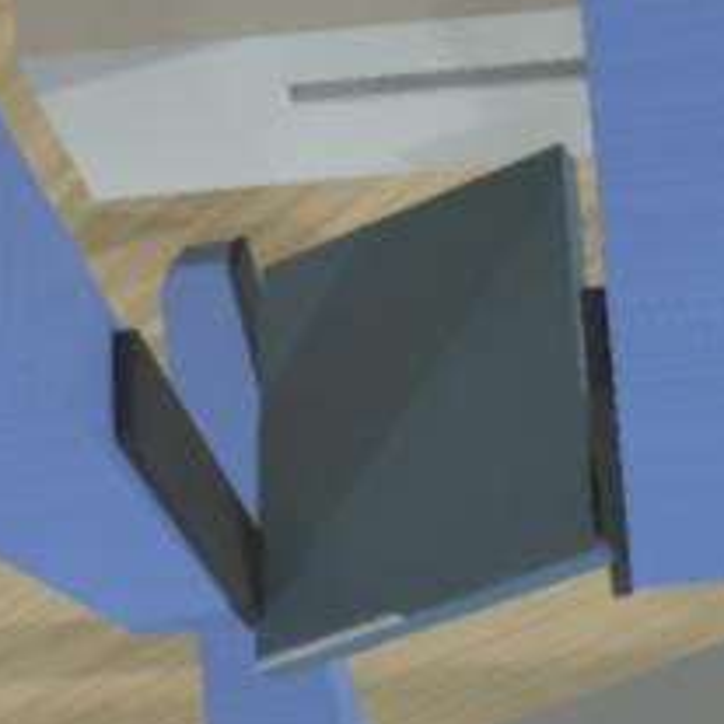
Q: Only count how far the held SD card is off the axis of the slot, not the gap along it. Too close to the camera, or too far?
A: Too close.
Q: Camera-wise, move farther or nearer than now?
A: Farther
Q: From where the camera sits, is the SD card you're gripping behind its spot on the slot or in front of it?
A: In front
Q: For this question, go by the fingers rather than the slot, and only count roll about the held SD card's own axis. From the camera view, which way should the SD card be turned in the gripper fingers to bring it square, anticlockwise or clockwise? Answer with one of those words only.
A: clockwise
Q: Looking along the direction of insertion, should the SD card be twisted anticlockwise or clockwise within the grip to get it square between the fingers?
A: clockwise
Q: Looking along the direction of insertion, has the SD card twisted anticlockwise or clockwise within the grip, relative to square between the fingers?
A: anticlockwise
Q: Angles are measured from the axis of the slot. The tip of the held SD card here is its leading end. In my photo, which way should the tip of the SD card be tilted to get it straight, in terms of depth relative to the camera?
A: Toward the camera
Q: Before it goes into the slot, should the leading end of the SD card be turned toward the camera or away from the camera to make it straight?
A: toward
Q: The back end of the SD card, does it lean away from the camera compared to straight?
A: No
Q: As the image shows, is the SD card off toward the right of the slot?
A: No
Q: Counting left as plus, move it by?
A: -3.8 mm
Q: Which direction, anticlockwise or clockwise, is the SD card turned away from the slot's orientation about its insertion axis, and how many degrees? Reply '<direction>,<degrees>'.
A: anticlockwise,25
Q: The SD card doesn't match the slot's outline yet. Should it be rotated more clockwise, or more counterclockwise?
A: It should be rotated more clockwise.
